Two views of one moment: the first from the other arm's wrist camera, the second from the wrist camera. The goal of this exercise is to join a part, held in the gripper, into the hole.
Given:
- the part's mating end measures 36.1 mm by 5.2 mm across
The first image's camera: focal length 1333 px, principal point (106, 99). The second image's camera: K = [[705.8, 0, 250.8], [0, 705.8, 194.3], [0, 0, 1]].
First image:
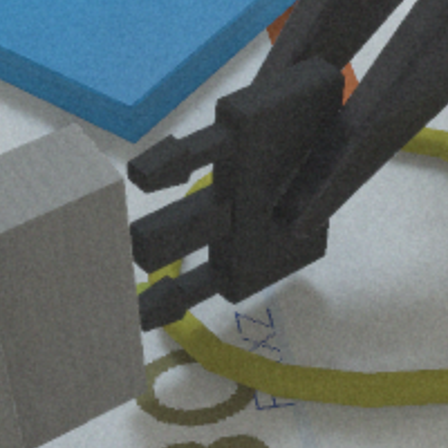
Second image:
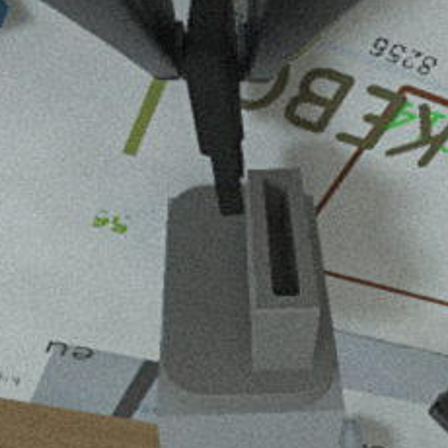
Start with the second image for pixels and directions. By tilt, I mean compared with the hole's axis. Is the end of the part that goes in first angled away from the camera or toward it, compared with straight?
toward
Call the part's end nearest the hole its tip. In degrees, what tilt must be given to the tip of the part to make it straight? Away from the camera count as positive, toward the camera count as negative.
+6.3°
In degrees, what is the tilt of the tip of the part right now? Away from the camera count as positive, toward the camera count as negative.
-6.3°
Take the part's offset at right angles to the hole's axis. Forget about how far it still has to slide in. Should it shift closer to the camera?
Yes
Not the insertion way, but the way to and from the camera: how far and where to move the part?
10.8 mm closer to the camera
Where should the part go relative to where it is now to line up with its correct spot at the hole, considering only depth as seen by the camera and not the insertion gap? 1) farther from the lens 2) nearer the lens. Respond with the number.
2
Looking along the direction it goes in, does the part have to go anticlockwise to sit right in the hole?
Yes
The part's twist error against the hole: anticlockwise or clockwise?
The twist error is clockwise.
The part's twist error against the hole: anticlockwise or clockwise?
The twist error is clockwise.
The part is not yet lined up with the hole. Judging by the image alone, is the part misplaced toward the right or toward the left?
Toward the left
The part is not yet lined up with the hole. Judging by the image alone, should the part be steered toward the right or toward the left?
Toward the right
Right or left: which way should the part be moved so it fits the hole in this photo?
right
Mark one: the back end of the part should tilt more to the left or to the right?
right
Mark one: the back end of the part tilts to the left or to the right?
left
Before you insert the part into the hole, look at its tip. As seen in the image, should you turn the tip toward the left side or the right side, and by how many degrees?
The left side, 7.9 degrees
